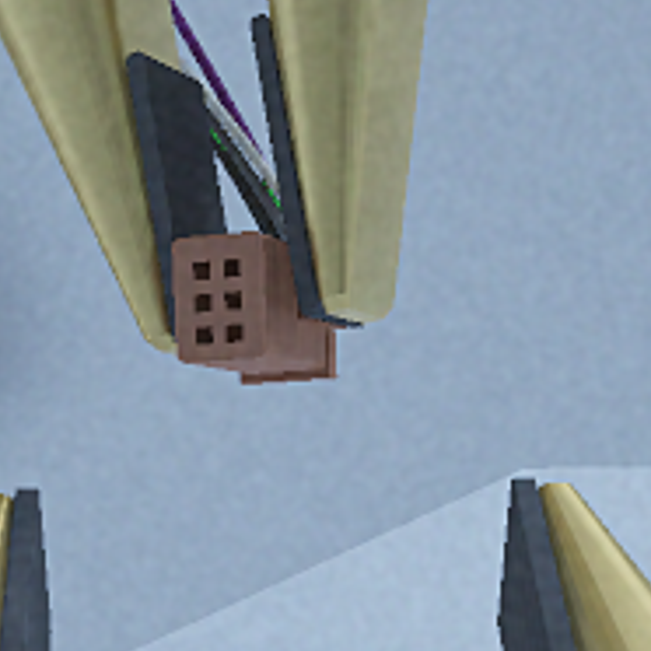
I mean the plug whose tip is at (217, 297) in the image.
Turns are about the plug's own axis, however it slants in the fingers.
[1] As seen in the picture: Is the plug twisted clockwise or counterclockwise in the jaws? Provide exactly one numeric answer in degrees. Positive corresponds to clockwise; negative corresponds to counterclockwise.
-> 8
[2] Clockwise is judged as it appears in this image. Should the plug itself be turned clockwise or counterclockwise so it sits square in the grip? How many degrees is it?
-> Counterclockwise, 8°
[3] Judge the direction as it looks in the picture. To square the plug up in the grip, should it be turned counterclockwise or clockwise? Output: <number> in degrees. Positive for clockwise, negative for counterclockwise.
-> -8
